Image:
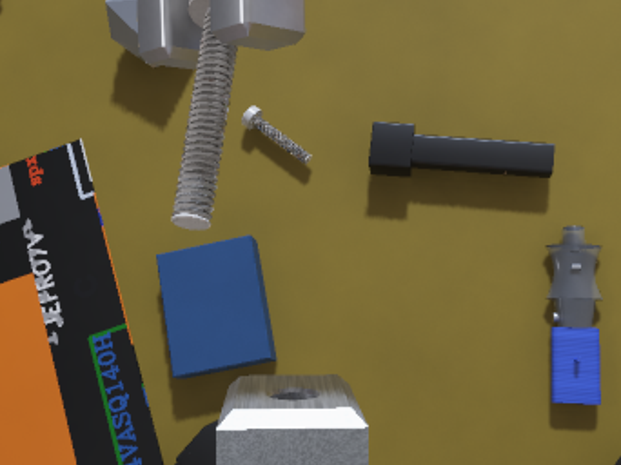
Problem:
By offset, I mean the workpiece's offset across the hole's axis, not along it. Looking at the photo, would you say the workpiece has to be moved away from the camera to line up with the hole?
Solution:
Yes
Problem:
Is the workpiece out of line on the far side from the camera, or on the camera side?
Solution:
On the camera side, 8.9 mm.
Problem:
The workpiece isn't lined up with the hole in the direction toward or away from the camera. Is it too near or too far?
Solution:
Too near
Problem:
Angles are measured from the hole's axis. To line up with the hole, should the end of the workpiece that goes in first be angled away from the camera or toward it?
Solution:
away
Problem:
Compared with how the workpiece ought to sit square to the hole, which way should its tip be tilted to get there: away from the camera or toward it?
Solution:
Away from the camera
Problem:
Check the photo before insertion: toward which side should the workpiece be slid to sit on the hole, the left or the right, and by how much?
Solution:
The right, 13.1 mm
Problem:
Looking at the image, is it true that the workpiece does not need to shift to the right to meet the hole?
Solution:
No
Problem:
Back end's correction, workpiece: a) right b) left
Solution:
b
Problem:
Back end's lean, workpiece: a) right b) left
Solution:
a
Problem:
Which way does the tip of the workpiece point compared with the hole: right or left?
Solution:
Left
